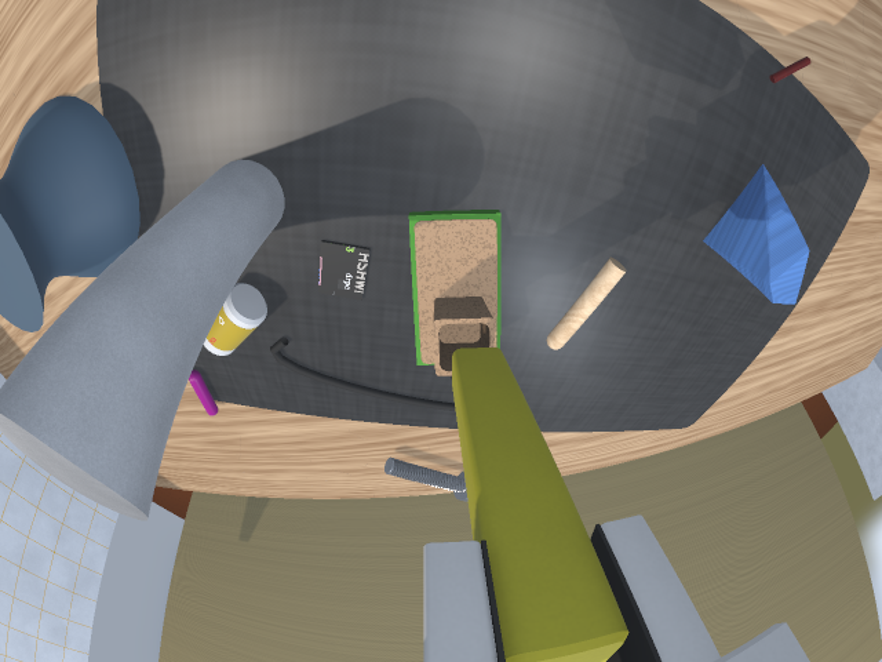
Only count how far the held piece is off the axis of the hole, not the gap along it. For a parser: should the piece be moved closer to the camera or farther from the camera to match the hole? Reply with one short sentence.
It should be moved closer to the camera.
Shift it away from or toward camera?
Toward
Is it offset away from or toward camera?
Away
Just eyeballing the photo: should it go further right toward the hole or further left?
It should go further left.
